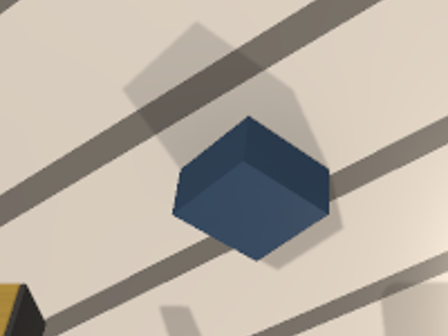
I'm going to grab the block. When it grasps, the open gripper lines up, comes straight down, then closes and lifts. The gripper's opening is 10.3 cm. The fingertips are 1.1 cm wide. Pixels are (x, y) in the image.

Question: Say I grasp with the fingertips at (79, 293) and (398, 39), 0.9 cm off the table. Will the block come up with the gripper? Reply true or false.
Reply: true
